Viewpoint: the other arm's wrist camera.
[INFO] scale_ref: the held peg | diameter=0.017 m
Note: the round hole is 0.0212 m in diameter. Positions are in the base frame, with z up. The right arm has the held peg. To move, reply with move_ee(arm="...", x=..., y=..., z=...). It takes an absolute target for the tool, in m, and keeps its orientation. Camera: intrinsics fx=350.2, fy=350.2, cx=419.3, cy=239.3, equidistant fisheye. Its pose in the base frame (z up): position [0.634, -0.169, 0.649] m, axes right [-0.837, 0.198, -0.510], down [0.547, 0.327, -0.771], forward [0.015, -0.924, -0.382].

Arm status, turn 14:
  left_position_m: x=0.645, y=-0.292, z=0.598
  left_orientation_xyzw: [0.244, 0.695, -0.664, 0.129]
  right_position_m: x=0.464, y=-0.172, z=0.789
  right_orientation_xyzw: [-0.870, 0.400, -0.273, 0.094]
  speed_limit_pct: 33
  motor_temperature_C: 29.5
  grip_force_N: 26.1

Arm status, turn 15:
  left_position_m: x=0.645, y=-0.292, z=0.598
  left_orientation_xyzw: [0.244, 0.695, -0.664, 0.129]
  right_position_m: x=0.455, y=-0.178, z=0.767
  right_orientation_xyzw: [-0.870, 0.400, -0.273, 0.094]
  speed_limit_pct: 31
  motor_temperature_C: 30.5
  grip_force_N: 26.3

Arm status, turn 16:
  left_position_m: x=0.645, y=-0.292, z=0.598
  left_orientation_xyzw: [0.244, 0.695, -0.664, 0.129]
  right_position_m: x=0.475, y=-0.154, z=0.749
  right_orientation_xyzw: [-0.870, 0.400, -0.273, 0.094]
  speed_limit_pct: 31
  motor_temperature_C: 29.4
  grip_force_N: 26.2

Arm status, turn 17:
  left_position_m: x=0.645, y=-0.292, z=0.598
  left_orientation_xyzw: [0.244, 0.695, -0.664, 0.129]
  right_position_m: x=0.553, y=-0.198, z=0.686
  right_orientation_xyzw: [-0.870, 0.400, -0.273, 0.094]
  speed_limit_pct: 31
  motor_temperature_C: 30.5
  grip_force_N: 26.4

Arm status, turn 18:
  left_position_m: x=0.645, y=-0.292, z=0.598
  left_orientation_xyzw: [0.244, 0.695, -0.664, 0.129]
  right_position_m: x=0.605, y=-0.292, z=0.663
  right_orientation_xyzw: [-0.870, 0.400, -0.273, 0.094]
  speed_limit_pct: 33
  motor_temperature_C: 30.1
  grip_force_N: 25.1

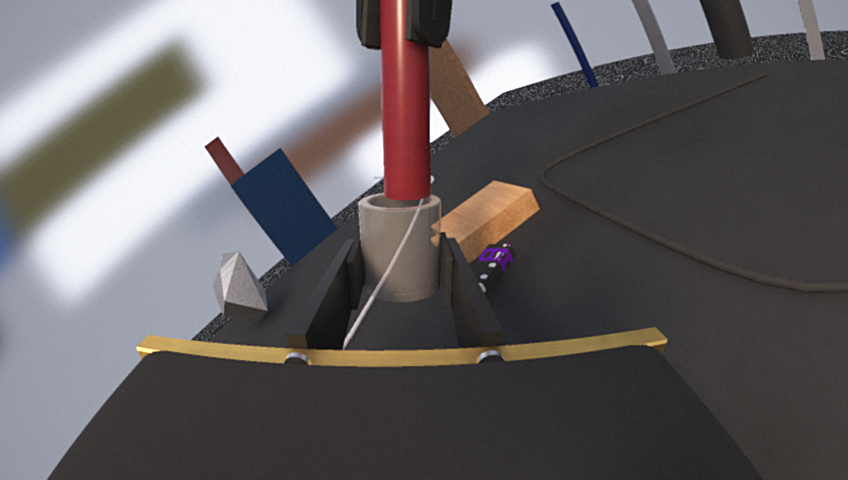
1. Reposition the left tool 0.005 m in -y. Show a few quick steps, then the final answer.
Now at x=0.645, y=-0.292, z=0.598
Move by x=0.000, y=-0.005, z=0.000
x: 0.645 + 0.000 = 0.645
y: -0.292 - 0.005 = -0.297
z: 0.598 + 0.000 = 0.598
Final answer: move_ee(arm="left", x=0.645, y=-0.297, z=0.598)
